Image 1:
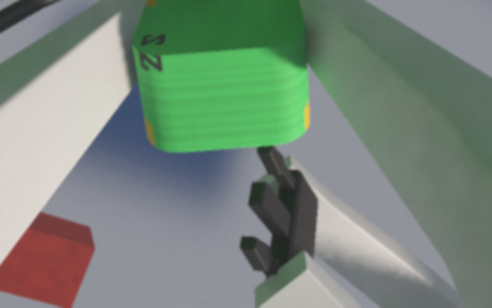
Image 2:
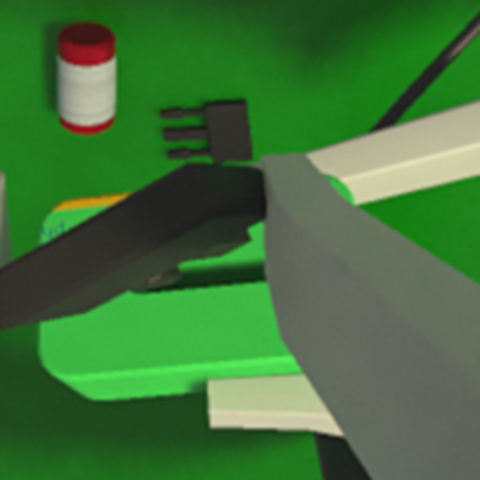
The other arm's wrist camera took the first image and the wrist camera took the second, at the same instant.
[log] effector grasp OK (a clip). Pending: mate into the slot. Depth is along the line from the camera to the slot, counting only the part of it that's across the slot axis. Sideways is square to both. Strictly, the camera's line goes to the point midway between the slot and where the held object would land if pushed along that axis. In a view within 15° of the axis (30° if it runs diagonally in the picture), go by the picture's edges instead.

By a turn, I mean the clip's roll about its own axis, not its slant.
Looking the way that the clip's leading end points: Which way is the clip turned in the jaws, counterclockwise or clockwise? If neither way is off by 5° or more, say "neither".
Counterclockwise

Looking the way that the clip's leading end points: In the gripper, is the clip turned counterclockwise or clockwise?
Counterclockwise
